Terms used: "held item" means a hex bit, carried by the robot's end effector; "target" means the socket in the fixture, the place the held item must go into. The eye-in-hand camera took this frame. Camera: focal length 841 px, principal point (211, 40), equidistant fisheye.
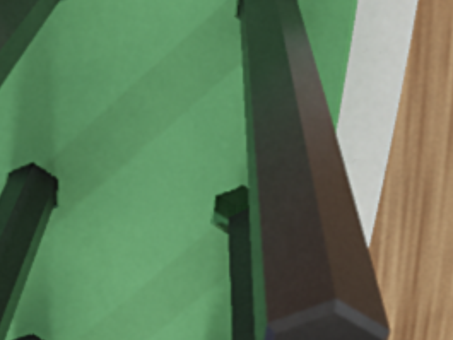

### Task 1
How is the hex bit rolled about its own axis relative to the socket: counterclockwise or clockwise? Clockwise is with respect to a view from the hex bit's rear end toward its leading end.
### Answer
Counterclockwise
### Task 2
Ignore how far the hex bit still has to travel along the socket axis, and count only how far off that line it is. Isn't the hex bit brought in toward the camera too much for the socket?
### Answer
No
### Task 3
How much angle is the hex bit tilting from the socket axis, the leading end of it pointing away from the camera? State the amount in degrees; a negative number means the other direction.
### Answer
-4
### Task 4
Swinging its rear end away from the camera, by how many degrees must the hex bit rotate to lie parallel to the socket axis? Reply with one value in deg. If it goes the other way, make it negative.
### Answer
-4
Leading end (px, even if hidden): (251, 226)
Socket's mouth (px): (239, 212)
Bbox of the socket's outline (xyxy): [212, 187, 266, 236]
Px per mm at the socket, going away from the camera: 6.0
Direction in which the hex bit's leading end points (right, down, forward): [0.00, -0.39, 0.92]
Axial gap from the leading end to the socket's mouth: 0 mm
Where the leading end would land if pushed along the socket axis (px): (251, 225)
